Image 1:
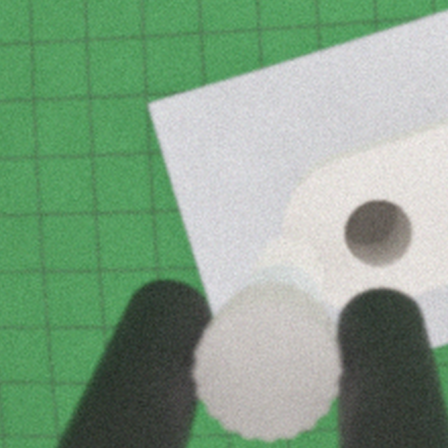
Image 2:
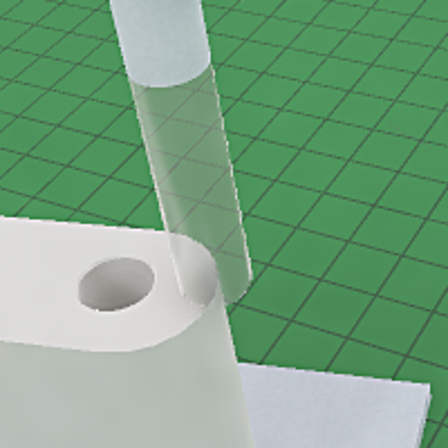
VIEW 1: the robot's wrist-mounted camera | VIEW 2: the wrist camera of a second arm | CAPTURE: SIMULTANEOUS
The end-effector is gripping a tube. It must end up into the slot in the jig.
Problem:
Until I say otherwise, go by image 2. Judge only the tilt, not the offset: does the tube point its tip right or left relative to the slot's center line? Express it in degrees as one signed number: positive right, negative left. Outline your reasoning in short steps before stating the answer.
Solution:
Tip at (216, 284)
30 mm back along its center line: (178, 107)
If it were straight, that would be at (178, 107)
The difference has a component of 0.0 px left
At about 8.17 px/mm, that's 0.0 / 8.17 = 0.0 mm
Its back end leans asin(0.0 / 30) = 0° that way
So: 0

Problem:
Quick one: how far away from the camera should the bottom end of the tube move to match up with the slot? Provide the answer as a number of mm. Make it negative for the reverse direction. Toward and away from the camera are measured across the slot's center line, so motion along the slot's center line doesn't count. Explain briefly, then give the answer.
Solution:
Tip at (216, 284), slot at (115, 282)
Gap along the axis ≈ 0.7 mm
Pushed straight in, it lands at (217, 288)
Its miss has a component of 32.0 px closer to the camera
Scale that way ≈ 4.78 px/mm
Offset = 32.0 / 4.78 = 6.7 mm
So: 6.7

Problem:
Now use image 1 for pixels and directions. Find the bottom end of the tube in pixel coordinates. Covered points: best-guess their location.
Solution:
(288, 266)

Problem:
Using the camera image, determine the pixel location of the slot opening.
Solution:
(378, 233)

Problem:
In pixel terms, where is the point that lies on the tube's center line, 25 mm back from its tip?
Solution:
(284, 290)

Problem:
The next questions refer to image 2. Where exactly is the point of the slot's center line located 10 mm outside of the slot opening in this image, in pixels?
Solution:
(100, 228)

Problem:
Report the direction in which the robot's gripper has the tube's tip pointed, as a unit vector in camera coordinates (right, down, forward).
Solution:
[0.10, 0.80, 0.59]

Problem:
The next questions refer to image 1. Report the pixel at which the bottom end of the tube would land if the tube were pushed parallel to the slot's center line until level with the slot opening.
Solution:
(289, 266)

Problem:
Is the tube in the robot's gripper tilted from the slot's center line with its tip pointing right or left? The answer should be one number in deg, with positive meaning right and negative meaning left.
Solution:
0
